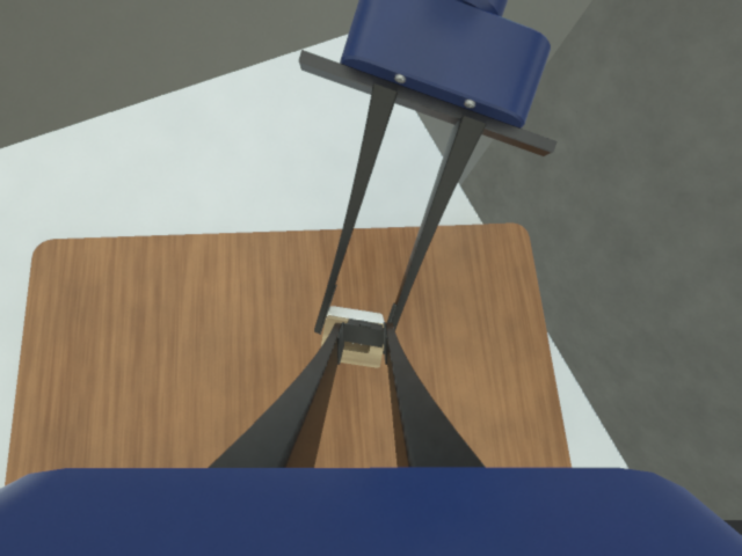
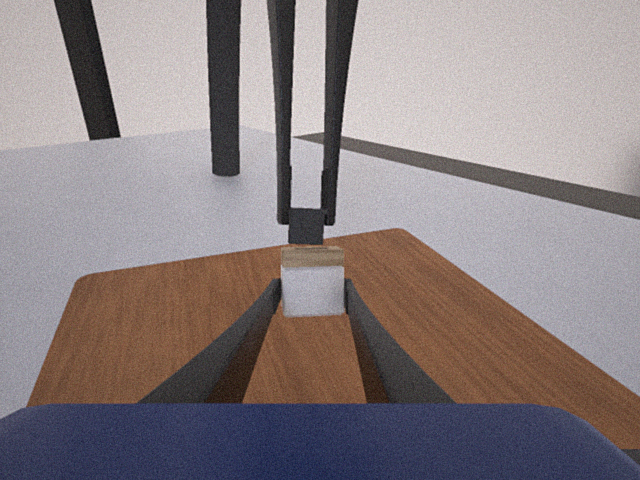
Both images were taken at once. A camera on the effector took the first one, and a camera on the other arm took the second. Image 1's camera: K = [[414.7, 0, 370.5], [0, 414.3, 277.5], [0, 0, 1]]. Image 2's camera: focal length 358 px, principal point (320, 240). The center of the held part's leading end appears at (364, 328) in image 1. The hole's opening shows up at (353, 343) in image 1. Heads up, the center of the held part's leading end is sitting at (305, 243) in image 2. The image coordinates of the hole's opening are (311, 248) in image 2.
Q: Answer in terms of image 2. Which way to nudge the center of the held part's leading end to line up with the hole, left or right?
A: Right
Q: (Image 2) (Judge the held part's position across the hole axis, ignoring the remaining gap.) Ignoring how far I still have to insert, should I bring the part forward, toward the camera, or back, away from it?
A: I should bring it back.
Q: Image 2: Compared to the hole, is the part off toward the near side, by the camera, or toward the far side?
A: Toward the near side, 9.1 mm.
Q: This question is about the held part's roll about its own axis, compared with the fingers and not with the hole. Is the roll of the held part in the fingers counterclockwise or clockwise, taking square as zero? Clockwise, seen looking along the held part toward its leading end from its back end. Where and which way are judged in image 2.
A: Clockwise
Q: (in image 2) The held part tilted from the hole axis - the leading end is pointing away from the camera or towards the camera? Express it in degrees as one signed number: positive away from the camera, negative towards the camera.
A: 2
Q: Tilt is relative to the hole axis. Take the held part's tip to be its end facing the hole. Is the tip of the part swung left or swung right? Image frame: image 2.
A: It's swung left.
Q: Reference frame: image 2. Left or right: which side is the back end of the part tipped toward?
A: Right
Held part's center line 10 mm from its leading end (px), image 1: (363, 332)
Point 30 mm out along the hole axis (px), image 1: (352, 365)
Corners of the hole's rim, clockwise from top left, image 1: (336, 333), (371, 338), (369, 353), (334, 348)
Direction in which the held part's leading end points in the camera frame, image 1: [0.01, -0.07, 1.00]
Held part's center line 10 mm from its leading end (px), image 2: (306, 221)
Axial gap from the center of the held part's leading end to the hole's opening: 3.1 mm
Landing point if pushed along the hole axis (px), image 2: (305, 250)
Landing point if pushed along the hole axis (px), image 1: (364, 326)
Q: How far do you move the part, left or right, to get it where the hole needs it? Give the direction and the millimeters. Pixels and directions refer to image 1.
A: 5.3 mm left
